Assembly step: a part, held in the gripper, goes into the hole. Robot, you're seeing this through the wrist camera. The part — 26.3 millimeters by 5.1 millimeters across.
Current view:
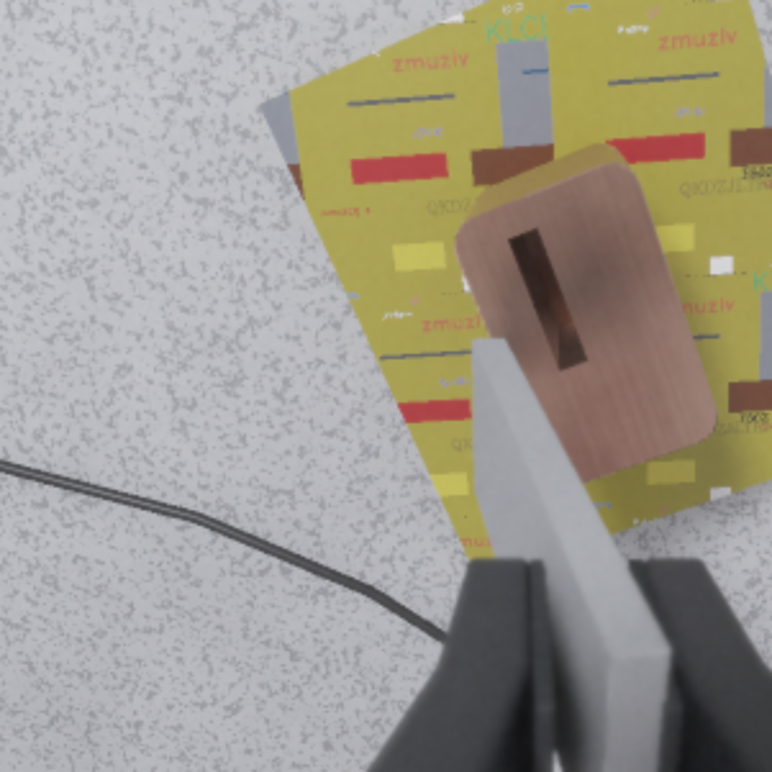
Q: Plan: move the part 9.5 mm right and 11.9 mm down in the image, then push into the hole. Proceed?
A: Not yet. That move goes the wrong way. Swing the part's back end 11 deg left and 3 deg up in the image, pivoting on its tip. Twist it 22 deg counterclockwise, as seen from its back end. Move the part 9.5 mm right and 11.9 mm up in the image. Then guide it straight in.
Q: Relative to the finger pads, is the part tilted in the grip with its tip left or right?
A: Left
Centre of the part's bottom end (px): [488, 415]
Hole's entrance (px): [548, 301]
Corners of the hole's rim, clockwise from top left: [507, 239], [537, 227], [588, 360], [559, 371]
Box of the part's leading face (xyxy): [471, 337, 504, 489]
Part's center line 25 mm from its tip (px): [513, 477]
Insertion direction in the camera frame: [0.04, -0.40, 0.92]
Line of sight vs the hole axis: 12 deg
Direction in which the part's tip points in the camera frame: [-0.16, -0.44, 0.89]
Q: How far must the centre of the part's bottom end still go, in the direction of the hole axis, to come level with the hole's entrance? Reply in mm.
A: Can't tell exactly when looking along the axis: roughly 26 to 47 mm. A look from the side would help.
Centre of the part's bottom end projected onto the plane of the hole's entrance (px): [498, 362]
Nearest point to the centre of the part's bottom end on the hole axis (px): [547, 345]
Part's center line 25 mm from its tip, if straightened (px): [478, 470]
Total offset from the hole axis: 15.2 mm
